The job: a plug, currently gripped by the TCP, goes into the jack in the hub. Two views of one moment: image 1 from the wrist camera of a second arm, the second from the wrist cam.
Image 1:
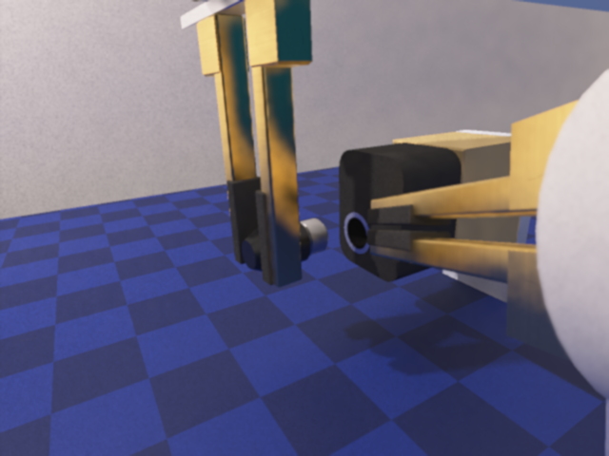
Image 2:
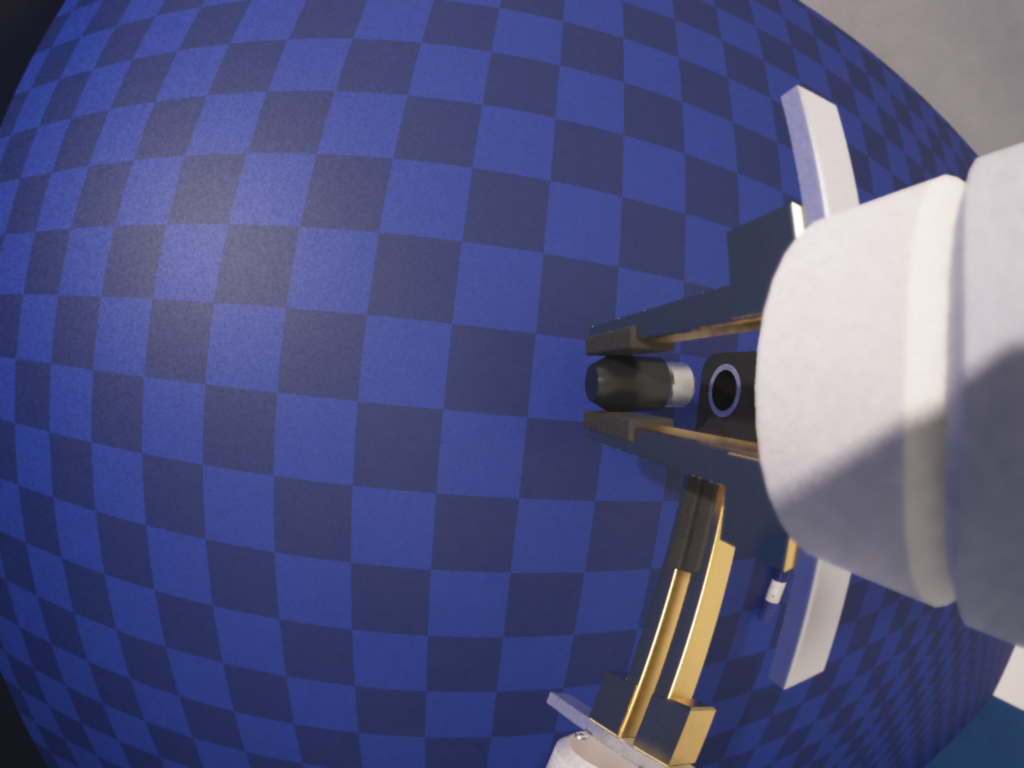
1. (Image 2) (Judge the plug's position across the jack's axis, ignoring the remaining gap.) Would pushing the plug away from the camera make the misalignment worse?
No

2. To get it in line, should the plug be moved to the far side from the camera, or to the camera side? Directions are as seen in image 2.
To the far side from the camera, 4 mm.

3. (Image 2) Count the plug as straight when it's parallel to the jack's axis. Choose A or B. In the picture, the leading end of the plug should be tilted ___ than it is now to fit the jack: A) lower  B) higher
A
